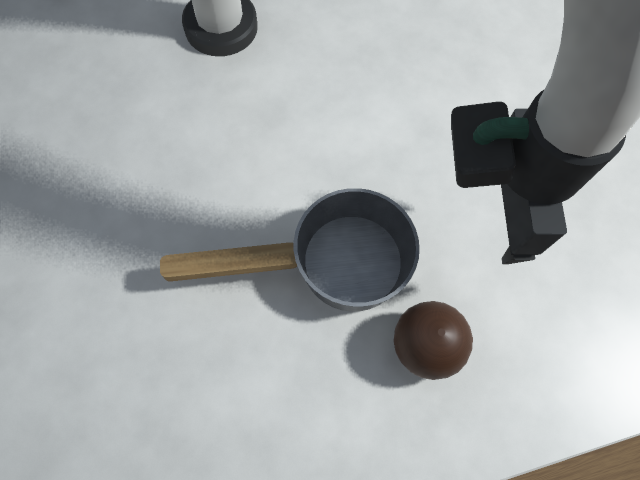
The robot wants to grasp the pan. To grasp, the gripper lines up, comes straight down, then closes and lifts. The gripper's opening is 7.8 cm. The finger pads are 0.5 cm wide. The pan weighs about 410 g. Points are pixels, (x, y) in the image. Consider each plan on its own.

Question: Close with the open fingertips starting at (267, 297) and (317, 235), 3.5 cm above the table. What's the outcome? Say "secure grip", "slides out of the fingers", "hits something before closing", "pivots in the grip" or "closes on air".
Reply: pivots in the grip

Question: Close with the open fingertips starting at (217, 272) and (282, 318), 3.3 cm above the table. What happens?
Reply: A finger hits the pan on the way in.
